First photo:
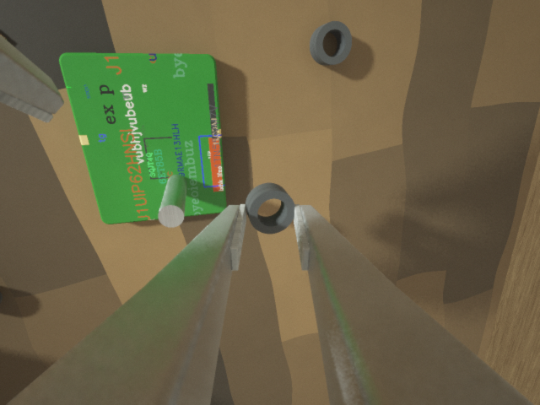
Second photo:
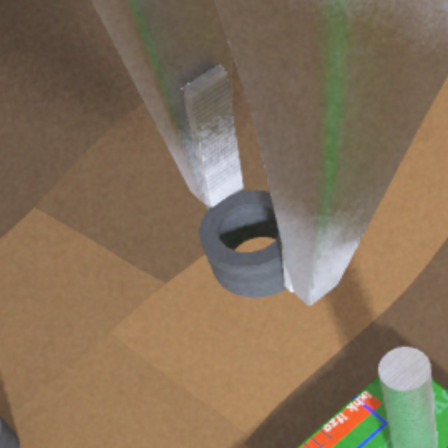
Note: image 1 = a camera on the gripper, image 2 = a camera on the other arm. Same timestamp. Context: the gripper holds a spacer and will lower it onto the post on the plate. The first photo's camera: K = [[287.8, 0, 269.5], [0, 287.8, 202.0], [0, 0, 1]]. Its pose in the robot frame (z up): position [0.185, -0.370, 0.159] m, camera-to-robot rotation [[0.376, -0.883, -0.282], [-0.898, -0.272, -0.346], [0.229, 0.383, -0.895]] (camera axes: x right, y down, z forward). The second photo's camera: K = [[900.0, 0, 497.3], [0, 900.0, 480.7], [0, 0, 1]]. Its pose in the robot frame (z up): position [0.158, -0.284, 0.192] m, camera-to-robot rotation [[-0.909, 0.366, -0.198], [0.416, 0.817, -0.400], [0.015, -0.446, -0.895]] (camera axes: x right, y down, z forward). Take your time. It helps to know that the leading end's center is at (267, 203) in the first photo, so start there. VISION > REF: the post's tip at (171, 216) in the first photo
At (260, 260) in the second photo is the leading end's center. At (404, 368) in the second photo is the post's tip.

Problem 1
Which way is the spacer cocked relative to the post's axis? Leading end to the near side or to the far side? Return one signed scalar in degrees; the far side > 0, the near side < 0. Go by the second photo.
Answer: 0.0

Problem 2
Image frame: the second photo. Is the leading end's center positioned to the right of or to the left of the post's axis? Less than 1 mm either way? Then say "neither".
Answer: Left

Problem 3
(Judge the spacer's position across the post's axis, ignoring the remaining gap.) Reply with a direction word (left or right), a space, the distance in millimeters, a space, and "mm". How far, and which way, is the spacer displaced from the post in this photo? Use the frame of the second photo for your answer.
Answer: left 22.0 mm

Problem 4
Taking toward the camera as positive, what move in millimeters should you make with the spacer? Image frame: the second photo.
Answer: 32.6 mm

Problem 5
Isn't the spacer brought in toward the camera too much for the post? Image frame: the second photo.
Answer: No
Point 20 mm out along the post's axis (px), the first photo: (166, 241)
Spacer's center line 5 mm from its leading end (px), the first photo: (270, 208)
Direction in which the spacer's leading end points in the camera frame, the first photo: [-0.23, -0.38, 0.89]
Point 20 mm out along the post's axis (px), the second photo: (395, 302)
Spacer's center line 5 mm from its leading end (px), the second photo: (254, 243)
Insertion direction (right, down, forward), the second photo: [-0.02, 0.45, 0.90]
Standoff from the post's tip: 0.2 mm
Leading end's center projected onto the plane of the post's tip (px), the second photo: (260, 261)
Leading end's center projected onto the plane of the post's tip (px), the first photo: (267, 203)
